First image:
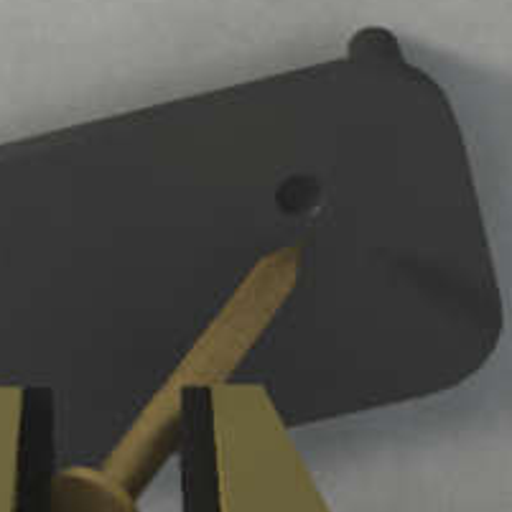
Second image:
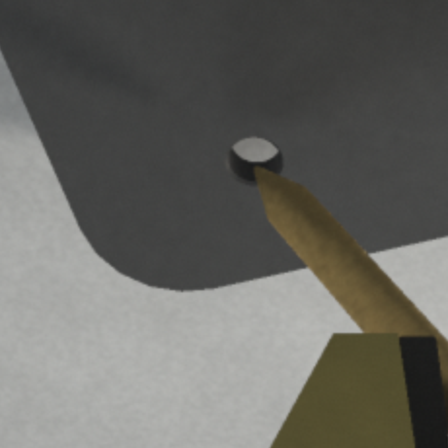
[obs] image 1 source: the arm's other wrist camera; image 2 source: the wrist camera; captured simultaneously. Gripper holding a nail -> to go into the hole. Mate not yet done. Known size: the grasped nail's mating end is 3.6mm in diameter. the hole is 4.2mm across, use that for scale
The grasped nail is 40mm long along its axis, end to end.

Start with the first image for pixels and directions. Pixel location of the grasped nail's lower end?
(299, 244)
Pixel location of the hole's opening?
(300, 197)
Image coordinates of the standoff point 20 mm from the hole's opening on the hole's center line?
(326, 328)
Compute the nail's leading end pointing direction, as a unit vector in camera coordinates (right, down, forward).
[0.46, -0.34, 0.82]
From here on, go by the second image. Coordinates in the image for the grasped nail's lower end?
(256, 169)
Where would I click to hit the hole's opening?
(254, 161)
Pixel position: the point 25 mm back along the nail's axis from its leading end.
(431, 366)
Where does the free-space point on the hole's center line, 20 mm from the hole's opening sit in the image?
(238, 324)
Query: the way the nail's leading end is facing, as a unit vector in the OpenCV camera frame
[-0.47, -0.42, 0.78]
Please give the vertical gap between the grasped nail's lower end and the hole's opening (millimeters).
4.5 mm
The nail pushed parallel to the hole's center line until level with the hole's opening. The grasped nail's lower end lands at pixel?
(259, 138)
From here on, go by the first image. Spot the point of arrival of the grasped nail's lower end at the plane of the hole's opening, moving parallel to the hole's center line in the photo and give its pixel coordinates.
(293, 217)
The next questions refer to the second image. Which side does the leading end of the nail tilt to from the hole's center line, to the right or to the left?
Left
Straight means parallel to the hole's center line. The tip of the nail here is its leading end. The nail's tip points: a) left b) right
a
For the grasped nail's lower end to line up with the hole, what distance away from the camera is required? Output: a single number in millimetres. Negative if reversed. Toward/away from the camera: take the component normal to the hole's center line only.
2.2
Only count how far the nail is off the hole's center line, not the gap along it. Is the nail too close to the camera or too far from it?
Too close
